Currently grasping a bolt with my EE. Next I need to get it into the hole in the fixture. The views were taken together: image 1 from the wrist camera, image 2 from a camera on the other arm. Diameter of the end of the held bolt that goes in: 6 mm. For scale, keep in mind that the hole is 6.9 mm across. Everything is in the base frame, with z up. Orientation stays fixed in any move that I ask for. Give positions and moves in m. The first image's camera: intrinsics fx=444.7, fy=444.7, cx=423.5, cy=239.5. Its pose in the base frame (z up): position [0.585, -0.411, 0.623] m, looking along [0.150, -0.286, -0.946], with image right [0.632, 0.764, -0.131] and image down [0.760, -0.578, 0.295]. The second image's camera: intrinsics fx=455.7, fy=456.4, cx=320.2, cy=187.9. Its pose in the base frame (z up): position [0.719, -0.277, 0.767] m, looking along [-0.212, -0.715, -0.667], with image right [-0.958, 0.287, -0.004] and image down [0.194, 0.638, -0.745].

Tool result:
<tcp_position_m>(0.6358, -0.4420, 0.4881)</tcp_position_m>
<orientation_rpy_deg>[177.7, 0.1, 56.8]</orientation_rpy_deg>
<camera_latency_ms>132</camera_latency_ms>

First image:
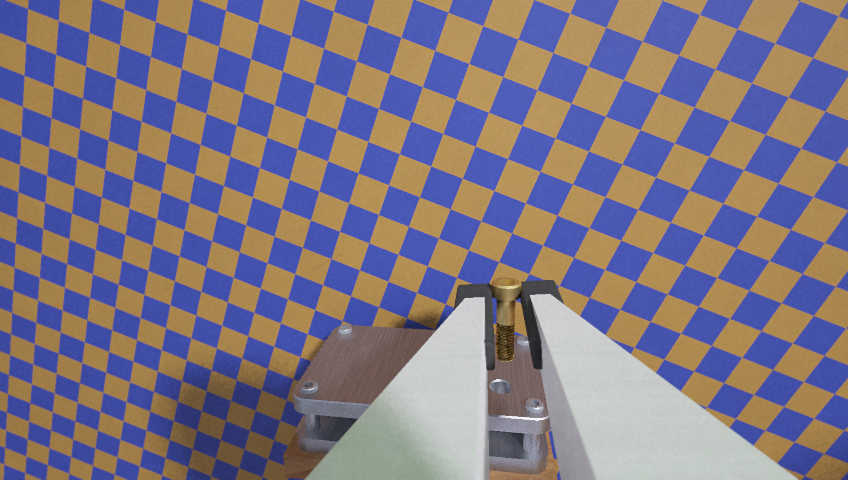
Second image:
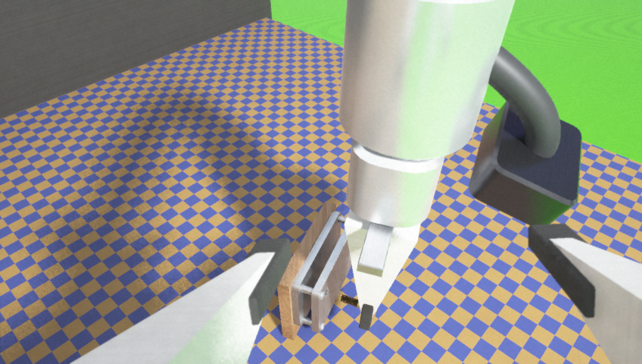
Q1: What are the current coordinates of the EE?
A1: (0.6358, -0.4420, 0.4881)
